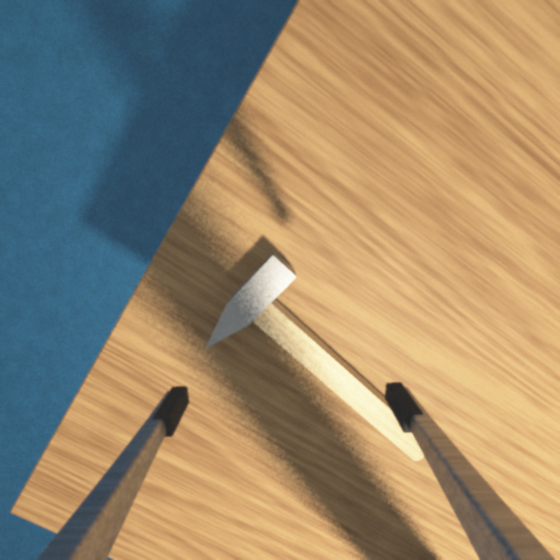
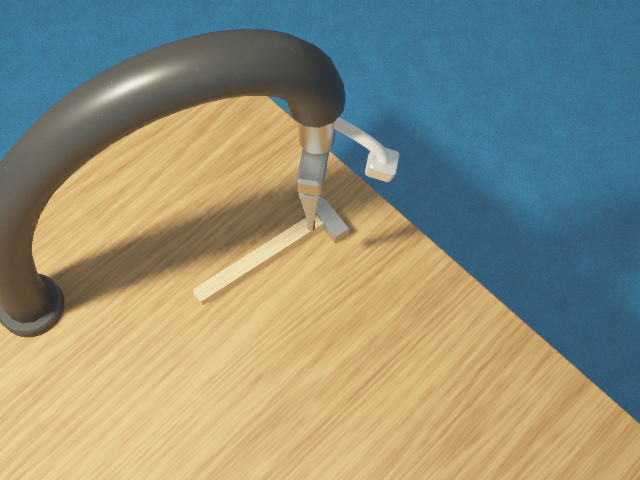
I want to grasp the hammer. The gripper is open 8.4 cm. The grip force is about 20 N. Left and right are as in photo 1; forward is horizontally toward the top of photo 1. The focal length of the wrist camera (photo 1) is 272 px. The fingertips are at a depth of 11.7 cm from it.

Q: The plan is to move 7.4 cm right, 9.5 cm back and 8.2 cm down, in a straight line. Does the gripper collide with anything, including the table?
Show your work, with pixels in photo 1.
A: Path of the gripper's tip: (286, 392) to (376, 429)
Height above the table: 12.5 cm to 4.3 cm
Nothing is in the way.
Answer: No

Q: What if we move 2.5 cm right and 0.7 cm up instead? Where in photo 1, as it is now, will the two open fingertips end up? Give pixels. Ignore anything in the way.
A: (243, 405) and (452, 401)

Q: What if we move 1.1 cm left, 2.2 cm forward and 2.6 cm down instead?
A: (180, 323) and (347, 319)

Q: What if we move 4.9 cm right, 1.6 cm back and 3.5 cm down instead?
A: (297, 379) and (446, 376)

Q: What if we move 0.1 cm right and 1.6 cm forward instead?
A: (187, 360) and (390, 356)

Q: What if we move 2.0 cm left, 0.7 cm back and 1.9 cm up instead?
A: (120, 442) and (347, 439)

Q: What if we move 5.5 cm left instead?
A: (62, 393) and (256, 390)

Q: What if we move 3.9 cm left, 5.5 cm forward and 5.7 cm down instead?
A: (146, 249) and (290, 245)

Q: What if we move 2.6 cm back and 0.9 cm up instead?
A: (186, 462) and (387, 459)
